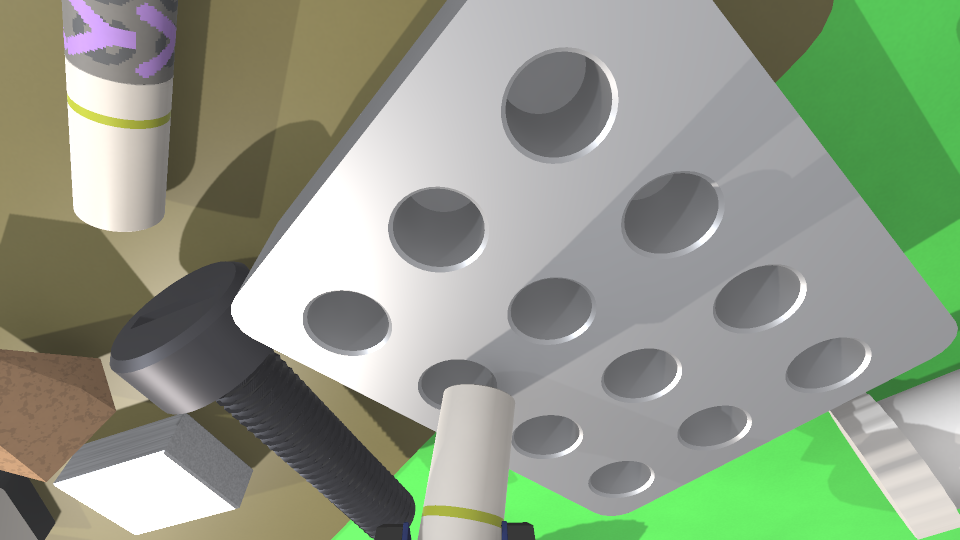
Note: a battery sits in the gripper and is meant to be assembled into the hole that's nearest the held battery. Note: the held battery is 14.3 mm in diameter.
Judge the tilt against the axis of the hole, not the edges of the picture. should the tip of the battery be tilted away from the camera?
yes
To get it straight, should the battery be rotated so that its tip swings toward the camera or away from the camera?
Away from the camera
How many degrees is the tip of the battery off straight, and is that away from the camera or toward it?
20°, toward the camera
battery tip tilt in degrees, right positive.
9
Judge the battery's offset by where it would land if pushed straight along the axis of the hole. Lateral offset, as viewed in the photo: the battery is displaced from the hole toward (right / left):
Right
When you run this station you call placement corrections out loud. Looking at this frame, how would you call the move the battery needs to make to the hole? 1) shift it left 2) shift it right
1
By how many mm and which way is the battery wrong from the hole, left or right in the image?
4.4 mm right
